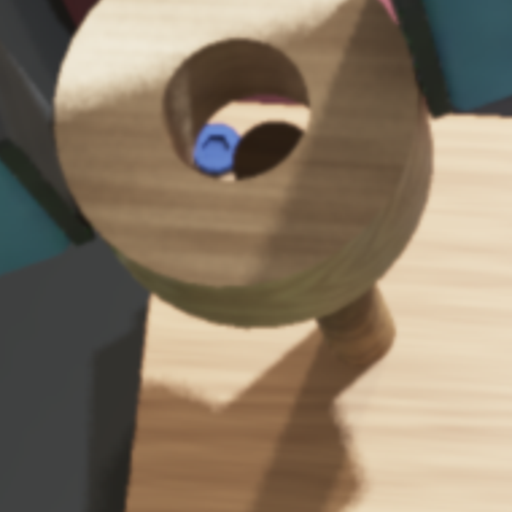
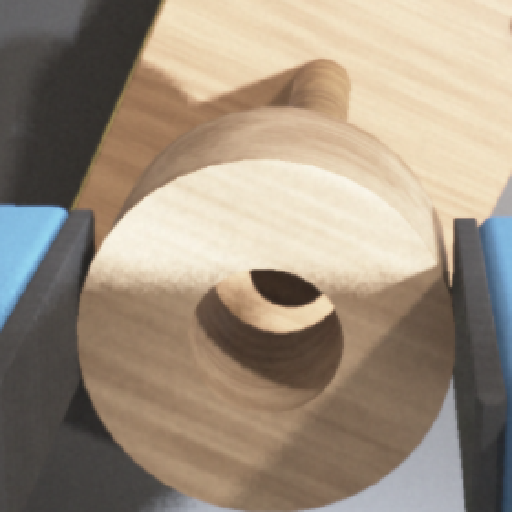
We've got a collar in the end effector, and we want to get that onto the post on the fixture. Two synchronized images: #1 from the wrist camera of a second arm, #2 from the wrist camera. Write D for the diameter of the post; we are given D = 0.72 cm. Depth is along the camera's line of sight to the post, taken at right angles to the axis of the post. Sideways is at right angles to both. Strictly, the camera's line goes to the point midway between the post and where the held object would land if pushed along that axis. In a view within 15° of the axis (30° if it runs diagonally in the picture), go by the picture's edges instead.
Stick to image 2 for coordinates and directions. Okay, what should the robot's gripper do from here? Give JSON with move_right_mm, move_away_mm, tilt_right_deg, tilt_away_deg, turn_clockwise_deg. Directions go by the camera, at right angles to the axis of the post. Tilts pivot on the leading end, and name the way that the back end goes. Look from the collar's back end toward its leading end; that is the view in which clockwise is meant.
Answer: {"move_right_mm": 0.9, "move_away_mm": 0.0, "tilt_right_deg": 0, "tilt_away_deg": 0, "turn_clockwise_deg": 0}
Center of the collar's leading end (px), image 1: (263, 162)
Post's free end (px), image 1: (274, 161)
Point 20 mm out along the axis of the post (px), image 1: (235, 85)
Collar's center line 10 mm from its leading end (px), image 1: (244, 126)
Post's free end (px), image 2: (290, 268)
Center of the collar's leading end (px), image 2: (279, 267)
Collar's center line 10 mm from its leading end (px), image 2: (270, 315)
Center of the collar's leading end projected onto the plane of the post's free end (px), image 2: (280, 266)
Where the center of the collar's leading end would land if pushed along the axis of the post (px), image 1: (263, 163)

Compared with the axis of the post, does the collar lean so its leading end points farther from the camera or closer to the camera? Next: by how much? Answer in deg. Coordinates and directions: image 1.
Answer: 0 degrees
